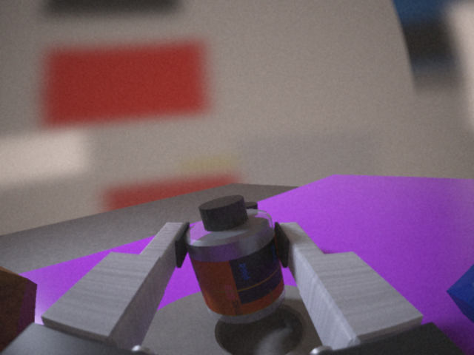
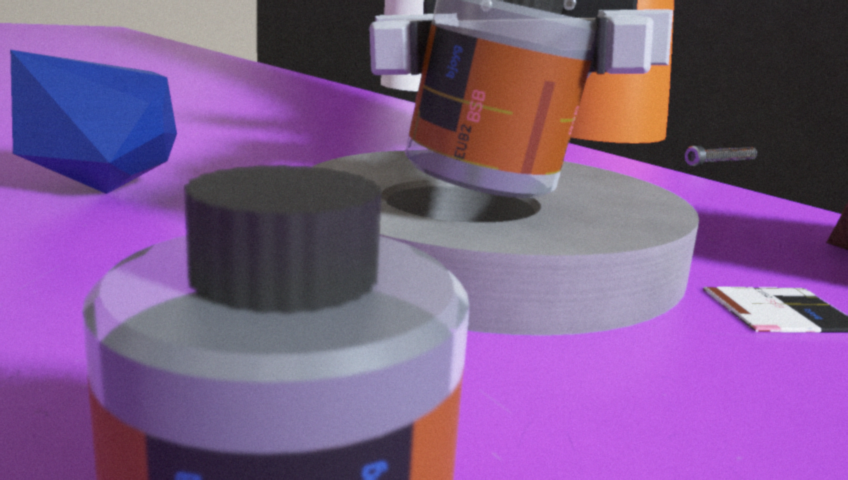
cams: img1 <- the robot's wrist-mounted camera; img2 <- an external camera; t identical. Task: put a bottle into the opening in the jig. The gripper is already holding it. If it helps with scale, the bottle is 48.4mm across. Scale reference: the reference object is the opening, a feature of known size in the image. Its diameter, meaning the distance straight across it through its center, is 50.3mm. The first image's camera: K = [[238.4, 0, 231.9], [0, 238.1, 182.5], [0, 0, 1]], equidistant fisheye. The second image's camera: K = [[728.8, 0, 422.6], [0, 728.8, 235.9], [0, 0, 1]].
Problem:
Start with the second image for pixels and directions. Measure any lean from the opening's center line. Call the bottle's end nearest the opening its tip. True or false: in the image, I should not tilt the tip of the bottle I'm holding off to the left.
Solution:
True
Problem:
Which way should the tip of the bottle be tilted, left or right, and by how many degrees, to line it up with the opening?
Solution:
Right, 9 degrees
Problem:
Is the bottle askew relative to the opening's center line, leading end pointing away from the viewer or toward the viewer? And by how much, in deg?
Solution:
away, 1°
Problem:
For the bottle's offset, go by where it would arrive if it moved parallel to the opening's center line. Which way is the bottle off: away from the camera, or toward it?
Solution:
toward
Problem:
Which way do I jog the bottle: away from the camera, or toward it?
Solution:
away
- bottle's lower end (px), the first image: (246, 299)
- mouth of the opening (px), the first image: (260, 327)
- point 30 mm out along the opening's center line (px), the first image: (259, 287)
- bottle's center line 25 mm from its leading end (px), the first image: (237, 265)
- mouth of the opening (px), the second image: (460, 198)
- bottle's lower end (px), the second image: (479, 173)
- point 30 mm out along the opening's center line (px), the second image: (467, 110)
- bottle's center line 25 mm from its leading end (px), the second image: (498, 95)
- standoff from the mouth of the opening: 12.5 mm
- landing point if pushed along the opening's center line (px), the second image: (475, 211)
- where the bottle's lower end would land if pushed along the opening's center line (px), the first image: (247, 314)
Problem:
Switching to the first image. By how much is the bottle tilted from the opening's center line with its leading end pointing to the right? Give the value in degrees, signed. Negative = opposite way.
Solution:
9
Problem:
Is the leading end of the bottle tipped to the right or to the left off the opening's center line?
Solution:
right
